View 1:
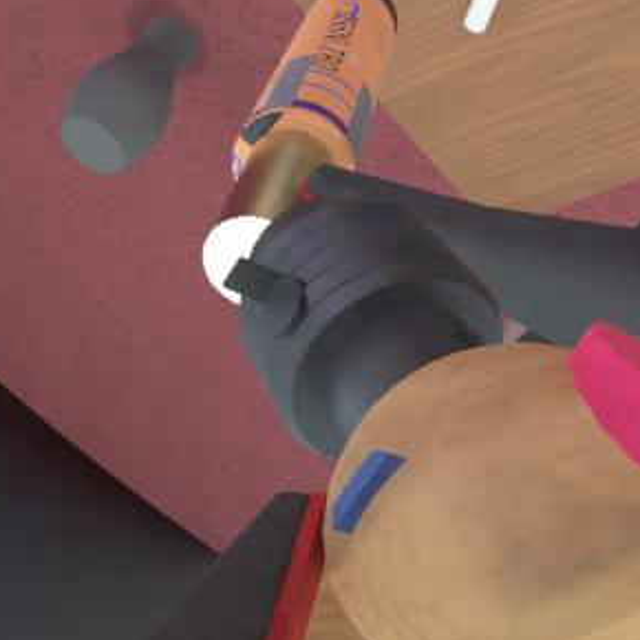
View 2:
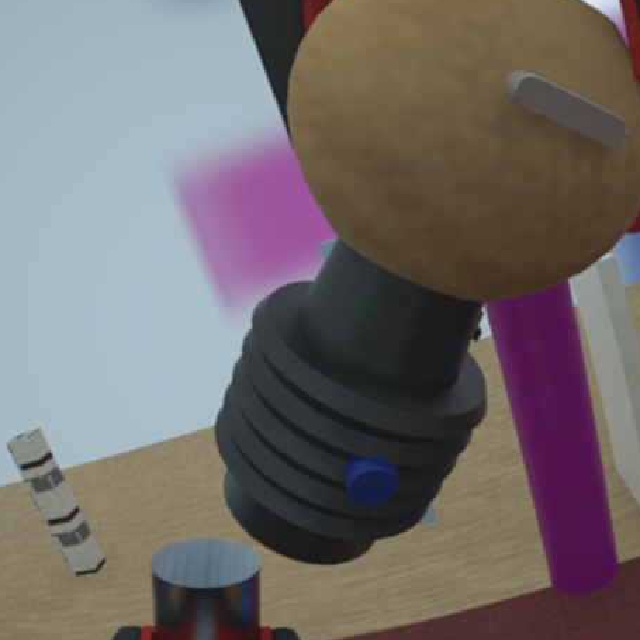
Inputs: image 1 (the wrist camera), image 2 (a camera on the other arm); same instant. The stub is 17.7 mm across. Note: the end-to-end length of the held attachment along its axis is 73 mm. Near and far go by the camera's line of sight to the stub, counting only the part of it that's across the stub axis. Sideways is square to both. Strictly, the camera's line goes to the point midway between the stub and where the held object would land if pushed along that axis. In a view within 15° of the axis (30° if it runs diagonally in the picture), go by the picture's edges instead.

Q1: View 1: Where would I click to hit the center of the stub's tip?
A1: (255, 264)

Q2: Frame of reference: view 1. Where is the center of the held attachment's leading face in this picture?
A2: (322, 266)

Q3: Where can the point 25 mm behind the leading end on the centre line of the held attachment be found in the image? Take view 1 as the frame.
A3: (389, 360)

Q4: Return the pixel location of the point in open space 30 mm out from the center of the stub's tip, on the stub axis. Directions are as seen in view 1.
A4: (213, 373)

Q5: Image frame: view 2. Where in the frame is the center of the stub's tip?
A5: (205, 561)

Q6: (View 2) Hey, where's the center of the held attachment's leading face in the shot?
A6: (302, 502)

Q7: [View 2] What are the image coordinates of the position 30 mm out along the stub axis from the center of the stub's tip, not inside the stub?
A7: (201, 378)

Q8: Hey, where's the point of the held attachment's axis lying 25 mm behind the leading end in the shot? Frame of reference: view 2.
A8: (368, 364)

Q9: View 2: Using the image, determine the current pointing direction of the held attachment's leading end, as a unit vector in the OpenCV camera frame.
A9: [-0.29, 0.84, 0.45]

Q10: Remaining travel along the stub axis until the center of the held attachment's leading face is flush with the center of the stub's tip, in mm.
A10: 12.3 mm

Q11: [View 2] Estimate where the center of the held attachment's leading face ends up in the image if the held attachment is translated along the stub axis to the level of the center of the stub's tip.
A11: (300, 576)

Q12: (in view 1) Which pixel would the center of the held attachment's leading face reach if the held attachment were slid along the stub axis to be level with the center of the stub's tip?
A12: (333, 226)

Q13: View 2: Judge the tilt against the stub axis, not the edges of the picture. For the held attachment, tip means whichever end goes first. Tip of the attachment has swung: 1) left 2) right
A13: 1

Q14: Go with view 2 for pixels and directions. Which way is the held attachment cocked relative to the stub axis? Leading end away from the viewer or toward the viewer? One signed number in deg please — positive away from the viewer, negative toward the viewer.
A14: 23

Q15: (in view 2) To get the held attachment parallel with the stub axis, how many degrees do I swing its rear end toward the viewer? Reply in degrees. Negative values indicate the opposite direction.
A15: -23

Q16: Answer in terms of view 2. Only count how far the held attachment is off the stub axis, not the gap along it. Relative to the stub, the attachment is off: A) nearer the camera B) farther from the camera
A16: A

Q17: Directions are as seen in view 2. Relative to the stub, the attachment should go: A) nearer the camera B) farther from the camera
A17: B
